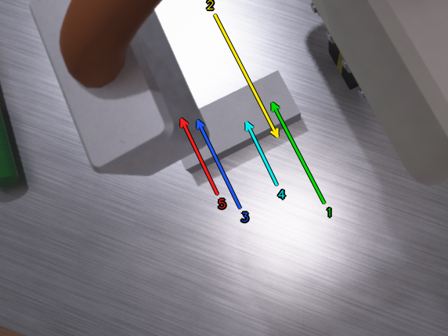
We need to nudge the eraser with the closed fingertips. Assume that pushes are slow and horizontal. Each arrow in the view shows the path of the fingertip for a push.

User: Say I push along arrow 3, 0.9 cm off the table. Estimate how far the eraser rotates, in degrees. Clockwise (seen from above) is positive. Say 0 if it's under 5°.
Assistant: 50
